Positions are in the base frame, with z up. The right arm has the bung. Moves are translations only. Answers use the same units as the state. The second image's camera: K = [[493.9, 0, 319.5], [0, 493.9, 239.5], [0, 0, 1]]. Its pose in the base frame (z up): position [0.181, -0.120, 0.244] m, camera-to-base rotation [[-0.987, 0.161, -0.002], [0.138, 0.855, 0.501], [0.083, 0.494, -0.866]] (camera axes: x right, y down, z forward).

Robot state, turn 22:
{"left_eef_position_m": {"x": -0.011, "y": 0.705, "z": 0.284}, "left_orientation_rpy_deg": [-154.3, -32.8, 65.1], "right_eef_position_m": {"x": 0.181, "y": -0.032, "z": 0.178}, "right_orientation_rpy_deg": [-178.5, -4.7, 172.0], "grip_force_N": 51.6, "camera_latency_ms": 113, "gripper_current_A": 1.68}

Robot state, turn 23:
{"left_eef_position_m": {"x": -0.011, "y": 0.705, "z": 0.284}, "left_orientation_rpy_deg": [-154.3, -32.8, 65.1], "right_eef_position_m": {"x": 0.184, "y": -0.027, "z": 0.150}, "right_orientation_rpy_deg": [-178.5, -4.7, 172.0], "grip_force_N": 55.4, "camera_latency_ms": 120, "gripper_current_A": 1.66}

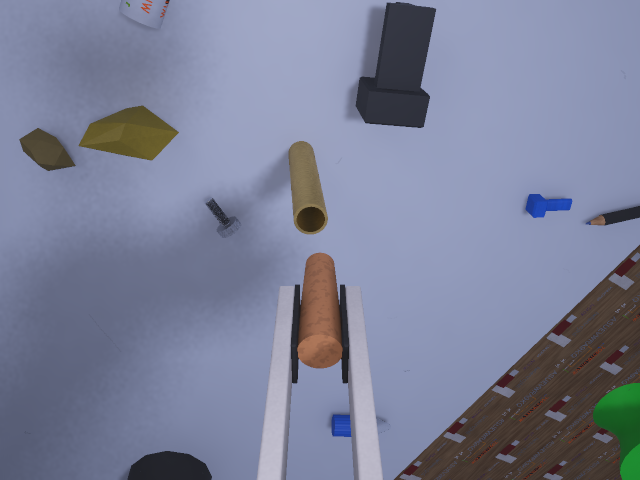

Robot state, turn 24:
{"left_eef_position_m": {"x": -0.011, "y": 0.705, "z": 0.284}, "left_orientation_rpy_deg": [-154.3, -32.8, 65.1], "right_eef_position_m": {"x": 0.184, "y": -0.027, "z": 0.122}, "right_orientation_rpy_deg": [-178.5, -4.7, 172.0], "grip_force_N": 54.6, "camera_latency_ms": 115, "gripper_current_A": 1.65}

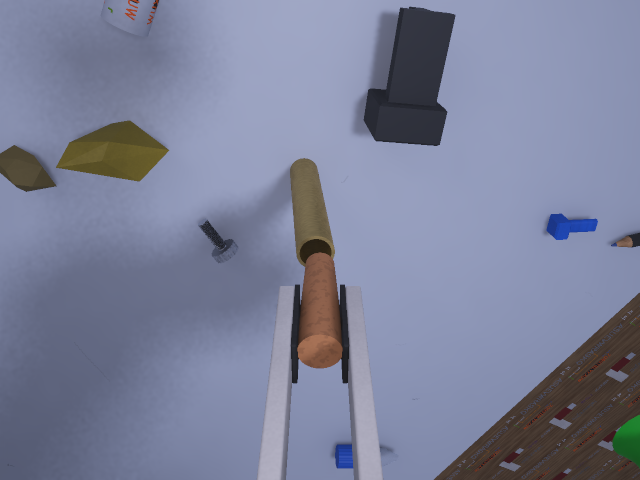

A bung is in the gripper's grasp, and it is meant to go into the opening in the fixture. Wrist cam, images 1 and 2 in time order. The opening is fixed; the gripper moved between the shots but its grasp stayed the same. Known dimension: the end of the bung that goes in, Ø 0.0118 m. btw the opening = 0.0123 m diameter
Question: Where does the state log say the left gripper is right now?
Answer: {"x": -0.011, "y": 0.705, "z": 0.284}
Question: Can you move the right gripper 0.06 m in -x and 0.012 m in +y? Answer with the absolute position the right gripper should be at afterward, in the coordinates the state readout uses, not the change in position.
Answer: {"x": 0.124, "y": -0.015, "z": 0.122}
